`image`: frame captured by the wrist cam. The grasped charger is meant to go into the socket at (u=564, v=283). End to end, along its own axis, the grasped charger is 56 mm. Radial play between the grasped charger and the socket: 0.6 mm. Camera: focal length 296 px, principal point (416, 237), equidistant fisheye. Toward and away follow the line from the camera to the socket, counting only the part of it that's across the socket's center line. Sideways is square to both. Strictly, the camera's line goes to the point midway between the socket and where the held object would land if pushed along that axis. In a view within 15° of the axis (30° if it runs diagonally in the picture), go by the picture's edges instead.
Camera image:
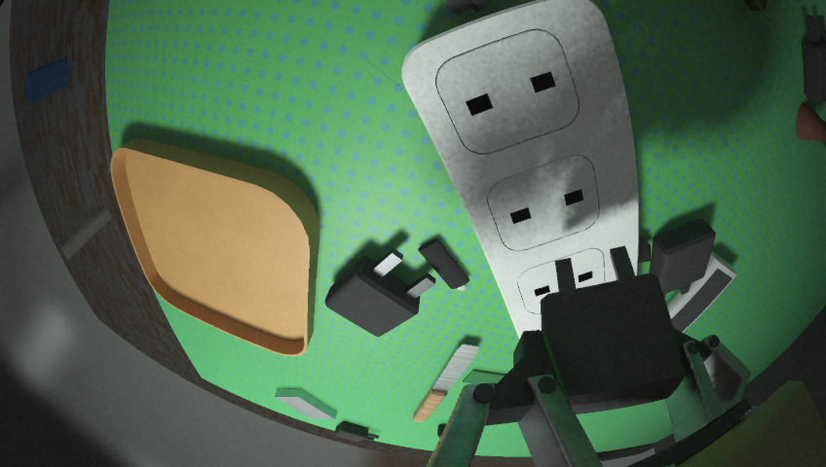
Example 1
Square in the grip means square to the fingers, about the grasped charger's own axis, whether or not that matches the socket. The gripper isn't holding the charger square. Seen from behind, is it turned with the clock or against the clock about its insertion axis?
It's turned against the clock.

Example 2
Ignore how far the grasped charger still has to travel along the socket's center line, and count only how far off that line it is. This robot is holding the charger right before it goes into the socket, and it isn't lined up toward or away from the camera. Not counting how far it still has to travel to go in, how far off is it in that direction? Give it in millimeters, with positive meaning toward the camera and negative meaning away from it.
+23.6 mm

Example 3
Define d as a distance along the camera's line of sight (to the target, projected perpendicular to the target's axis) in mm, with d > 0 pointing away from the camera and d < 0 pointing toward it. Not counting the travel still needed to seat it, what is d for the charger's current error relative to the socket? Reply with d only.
-23.6

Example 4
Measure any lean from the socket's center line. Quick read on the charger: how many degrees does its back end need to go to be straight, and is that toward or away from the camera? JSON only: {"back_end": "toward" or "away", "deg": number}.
{"back_end": "toward", "deg": 3}

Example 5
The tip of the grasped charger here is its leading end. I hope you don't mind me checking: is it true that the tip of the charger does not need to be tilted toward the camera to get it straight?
Yes

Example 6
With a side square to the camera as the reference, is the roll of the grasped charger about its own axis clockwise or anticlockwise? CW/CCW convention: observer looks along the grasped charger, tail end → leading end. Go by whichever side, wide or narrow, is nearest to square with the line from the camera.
clockwise

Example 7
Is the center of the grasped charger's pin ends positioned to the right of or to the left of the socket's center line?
right

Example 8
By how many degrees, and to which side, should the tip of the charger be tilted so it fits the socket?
11° to the left

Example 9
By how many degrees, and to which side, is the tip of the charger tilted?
11° to the right
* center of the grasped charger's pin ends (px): (590, 255)
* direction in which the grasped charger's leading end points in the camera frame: [0.20, -0.70, 0.69]
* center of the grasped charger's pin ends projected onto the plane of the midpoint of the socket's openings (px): (579, 234)
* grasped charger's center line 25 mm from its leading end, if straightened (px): (614, 305)
